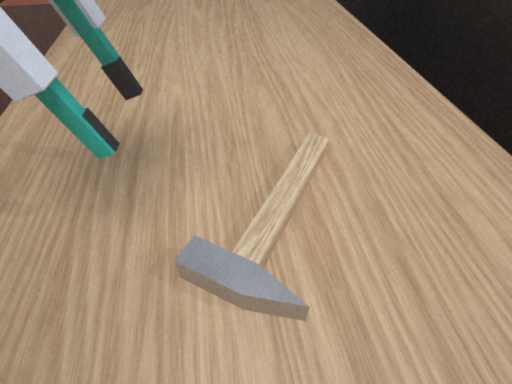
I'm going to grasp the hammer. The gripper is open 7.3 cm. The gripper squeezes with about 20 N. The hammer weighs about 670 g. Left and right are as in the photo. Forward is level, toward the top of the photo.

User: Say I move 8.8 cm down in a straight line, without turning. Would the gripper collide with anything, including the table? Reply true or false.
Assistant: false
